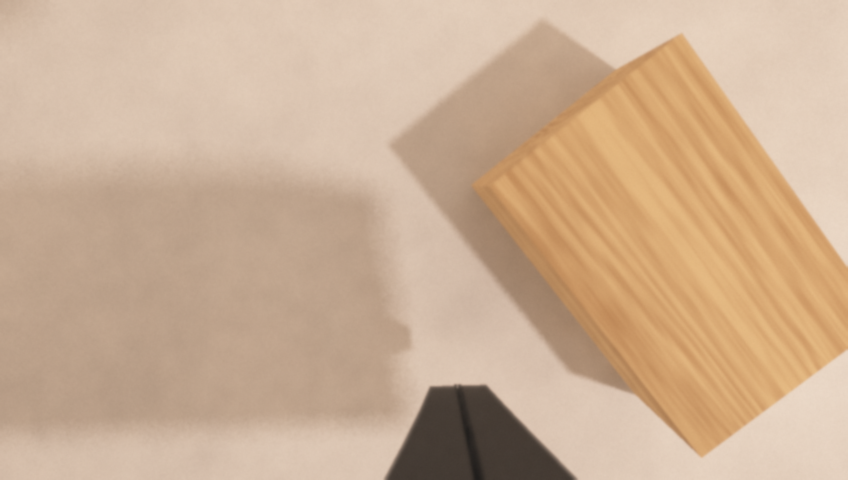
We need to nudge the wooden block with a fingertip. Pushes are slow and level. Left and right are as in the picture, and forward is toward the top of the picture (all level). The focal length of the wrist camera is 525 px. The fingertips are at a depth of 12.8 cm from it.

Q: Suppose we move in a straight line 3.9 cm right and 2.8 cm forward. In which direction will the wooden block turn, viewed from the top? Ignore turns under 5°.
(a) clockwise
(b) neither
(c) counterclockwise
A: b

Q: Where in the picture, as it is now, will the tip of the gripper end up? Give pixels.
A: [622, 281]

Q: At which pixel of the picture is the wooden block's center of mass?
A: [654, 245]

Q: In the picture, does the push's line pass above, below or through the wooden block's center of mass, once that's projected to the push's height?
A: Through it

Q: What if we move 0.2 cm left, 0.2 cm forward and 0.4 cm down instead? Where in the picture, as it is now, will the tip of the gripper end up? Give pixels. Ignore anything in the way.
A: [449, 380]

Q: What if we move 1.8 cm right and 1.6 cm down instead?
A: [516, 369]
